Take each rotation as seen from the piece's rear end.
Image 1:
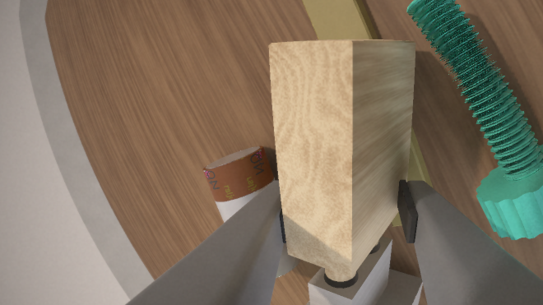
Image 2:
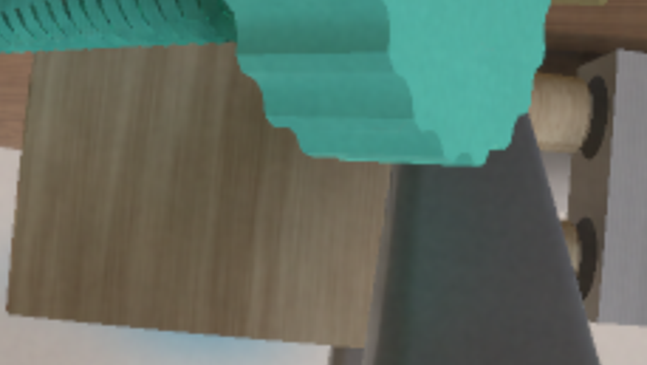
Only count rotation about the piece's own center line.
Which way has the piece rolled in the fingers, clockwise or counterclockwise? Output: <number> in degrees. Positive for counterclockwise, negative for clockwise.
-27
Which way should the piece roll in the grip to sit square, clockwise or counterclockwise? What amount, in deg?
Counterclockwise, 27 deg
